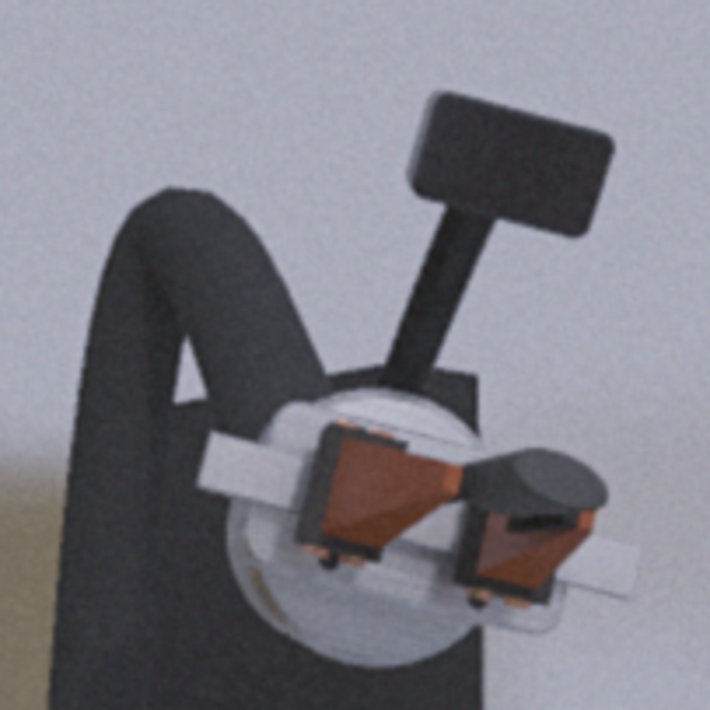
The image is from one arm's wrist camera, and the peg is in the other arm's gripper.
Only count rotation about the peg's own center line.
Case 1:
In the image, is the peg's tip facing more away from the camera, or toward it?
toward
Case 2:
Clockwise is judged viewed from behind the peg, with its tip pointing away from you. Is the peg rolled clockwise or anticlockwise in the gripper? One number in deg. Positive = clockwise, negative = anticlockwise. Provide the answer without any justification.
-8
